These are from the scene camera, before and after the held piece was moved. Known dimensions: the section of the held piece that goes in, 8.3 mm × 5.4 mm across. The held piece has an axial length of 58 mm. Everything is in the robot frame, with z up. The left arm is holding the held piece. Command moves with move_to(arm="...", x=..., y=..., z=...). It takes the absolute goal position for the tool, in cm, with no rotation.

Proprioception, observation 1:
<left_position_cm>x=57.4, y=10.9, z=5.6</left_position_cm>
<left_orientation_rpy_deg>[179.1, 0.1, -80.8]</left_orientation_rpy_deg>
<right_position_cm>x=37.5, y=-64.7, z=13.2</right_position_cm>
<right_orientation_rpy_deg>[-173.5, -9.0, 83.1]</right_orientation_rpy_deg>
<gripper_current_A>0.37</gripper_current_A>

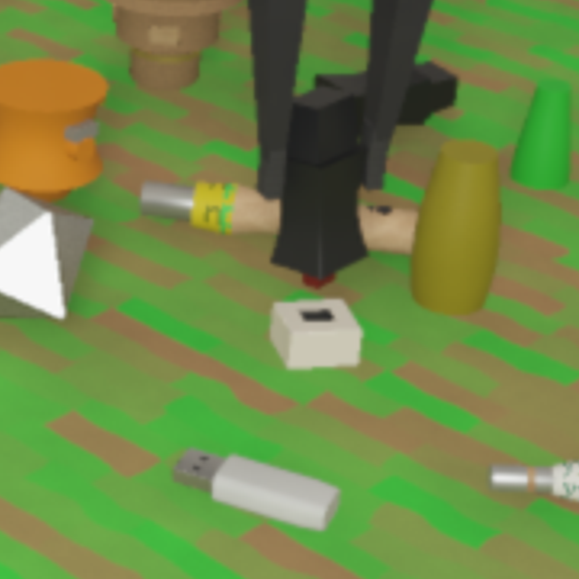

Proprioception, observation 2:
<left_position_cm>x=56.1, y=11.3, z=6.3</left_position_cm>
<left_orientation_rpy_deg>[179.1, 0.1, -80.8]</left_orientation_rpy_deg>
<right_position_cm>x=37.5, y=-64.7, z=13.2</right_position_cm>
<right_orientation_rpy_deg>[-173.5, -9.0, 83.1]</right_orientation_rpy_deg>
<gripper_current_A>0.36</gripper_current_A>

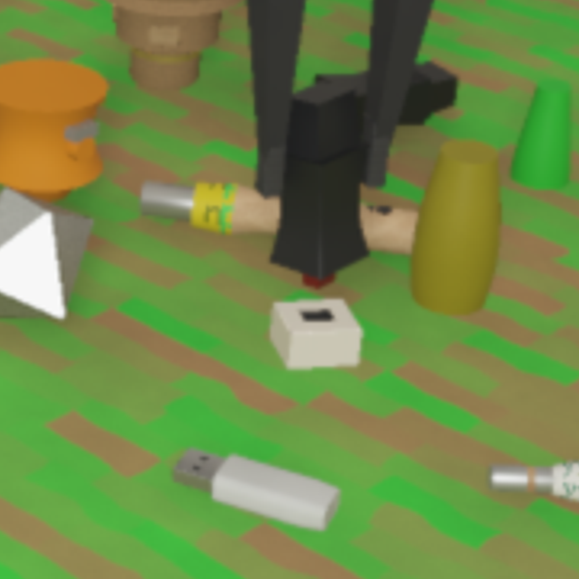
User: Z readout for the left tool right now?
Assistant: 6.3 cm
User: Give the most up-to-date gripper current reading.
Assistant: 0.36 A
